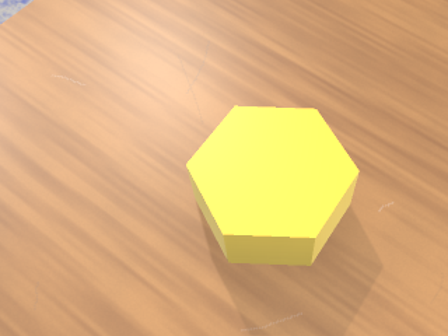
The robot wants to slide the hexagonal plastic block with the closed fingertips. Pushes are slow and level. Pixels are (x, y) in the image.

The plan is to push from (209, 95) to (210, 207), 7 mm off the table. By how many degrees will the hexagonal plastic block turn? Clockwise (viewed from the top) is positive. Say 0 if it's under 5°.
-23
